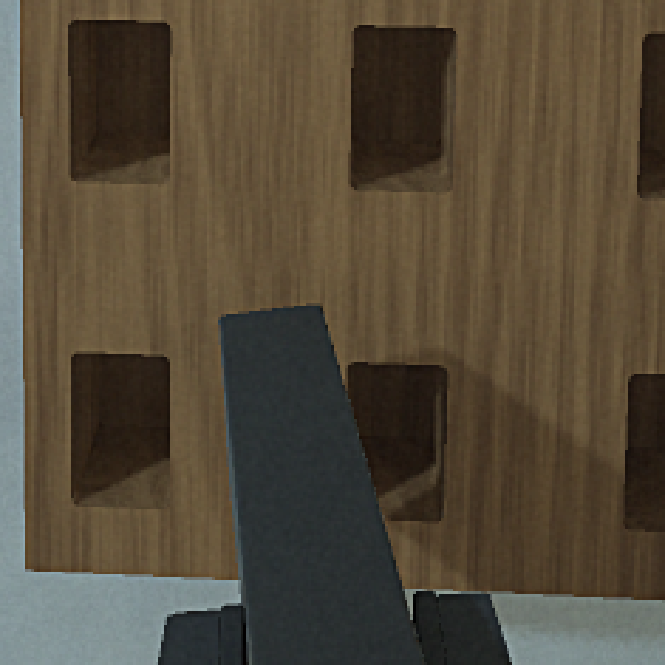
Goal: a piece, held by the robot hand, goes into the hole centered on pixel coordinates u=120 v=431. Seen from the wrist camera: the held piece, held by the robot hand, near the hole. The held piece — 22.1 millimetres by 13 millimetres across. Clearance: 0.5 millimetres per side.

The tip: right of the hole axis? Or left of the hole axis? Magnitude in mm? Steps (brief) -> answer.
Tip at (275, 391), hole at (120, 431)
Gap along the axis ≈ 14.2 mm
Pushed straight in, it lands at (280, 326)
Its miss has a component of 136.6 px right
Scale that way ≈ 7.12 px/mm
Offset = 136.6 / 7.12 = 19.2 mm
=> Right, 19.2 mm

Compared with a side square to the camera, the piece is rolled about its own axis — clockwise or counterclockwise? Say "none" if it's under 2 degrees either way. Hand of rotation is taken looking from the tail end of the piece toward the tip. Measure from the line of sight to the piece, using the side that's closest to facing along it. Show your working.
Across its tip, its midline runs from (228, 397) to (321, 385)
Square to the camera, that would run from (229, 402) to (320, 380)
So it's rolled about 6° clockwise
=> Clockwise

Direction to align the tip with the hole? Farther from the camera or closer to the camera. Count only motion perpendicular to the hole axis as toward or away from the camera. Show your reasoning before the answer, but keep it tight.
Tip at (275, 391), hole at (120, 431)
Gap along the axis ≈ 14.2 mm
Pushed straight in, it lands at (280, 326)
Its miss has a component of 136.7 px closer to the camera
Scale that way ≈ 6.73 px/mm
Offset = 136.7 / 6.73 = 20.3 mm
=> Farther

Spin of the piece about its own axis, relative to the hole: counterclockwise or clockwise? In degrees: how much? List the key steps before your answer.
Across its tip, its midline runs from (228, 397) to (321, 385)
Matched to the hole, that would run from (228, 394) to (321, 388)
So it's rolled about 4° counterclockwise
=> Counterclockwise, 4 degrees

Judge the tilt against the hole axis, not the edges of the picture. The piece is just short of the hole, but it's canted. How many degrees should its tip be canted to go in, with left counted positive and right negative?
-9°

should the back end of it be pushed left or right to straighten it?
left

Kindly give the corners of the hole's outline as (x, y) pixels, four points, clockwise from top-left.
(70, 351), (169, 355), (169, 510), (71, 505)

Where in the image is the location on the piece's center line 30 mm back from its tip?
(308, 577)

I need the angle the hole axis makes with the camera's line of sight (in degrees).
37 degrees

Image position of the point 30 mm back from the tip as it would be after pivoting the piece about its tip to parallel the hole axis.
(258, 587)
